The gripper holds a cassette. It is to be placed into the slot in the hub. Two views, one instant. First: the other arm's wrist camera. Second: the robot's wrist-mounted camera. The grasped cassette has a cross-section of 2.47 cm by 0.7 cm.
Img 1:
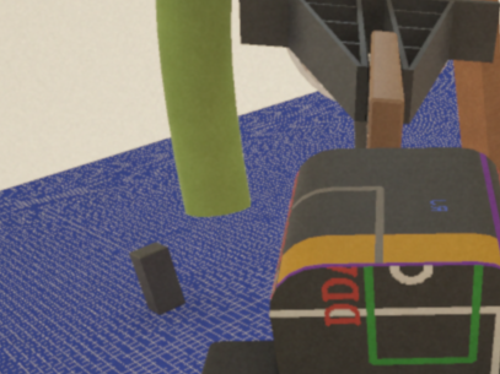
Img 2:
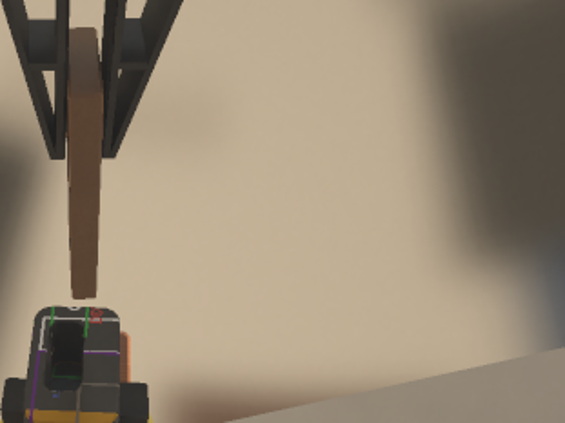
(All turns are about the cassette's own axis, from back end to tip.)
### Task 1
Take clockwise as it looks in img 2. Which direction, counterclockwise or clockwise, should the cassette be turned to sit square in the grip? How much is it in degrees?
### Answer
0°
